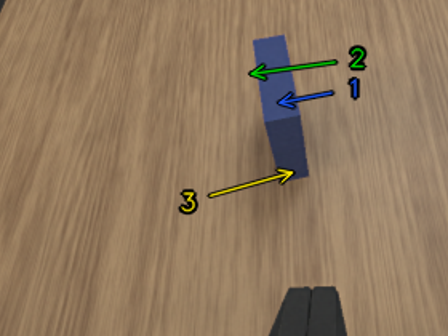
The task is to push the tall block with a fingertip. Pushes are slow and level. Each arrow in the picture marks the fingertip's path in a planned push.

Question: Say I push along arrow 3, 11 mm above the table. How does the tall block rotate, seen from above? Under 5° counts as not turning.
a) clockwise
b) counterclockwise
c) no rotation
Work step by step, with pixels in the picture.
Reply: The push goes from [209, 195] to [292, 172].
In the picture, it goes mostly right.
The center of mass is at [282, 111]. Projected to the push's height, it's at [286, 134].
The push's line passes below the center of mass.
Pushing right, below the center of mass, turns it counterclockwise.
Answer: b
